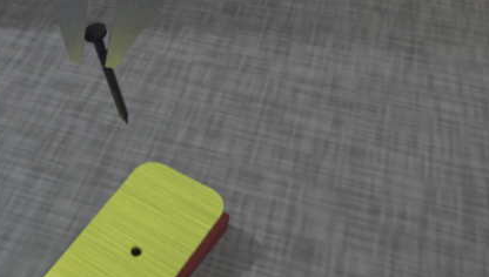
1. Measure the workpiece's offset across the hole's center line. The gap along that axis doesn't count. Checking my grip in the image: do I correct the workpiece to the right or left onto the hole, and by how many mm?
Right, 1.7 mm
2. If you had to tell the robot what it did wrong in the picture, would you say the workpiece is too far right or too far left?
I'd say it's too far left.
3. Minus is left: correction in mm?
1.7 mm
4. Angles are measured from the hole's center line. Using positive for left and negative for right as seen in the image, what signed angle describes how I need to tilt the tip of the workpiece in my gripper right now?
12°
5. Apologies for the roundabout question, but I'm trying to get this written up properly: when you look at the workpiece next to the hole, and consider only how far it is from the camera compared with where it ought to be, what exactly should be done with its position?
Move it closer to the camera
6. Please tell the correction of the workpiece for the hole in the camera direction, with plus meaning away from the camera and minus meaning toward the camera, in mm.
-3.3 mm
